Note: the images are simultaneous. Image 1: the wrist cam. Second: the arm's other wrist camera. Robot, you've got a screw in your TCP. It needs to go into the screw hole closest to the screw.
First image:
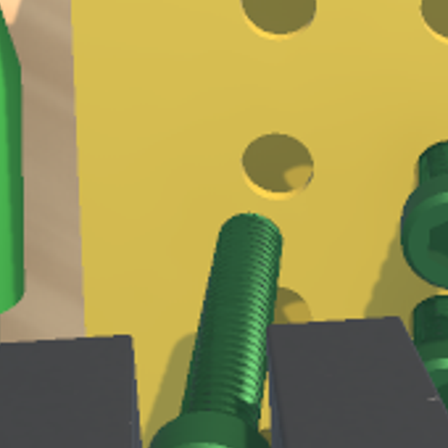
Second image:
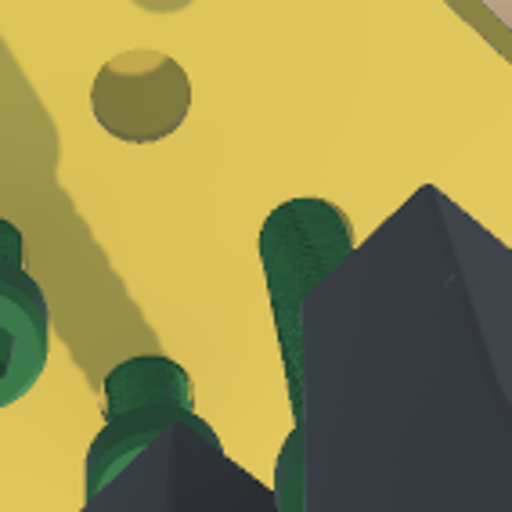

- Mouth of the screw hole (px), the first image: (277, 167)
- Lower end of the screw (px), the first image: (250, 240)
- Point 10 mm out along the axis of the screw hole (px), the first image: (269, 216)
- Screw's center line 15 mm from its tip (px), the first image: (234, 334)
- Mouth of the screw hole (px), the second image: (306, 242)
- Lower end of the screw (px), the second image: (302, 237)
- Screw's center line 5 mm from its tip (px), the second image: (310, 268)
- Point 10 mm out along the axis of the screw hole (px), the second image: (325, 304)
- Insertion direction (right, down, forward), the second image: [-0.13, -0.25, 0.96]
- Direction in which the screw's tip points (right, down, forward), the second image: [-0.11, -0.23, 0.97]
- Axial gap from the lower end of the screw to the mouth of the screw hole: 7.9 mm
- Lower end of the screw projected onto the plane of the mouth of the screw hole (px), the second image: (288, 192)
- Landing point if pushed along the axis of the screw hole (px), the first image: (257, 200)
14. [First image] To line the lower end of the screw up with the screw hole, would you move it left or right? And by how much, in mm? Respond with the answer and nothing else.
1.3 mm right
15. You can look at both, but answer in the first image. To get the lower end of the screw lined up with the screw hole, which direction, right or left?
Right
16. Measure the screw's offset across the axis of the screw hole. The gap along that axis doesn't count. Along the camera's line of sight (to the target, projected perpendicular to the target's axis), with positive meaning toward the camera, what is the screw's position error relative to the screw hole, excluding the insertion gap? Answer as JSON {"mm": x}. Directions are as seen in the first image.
{"mm": -3.8}
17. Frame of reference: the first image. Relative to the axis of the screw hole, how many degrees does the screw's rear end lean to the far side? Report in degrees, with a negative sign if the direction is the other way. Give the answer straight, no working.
2
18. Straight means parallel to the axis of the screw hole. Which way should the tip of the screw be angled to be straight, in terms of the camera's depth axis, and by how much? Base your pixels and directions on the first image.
Away from the camera, 2°
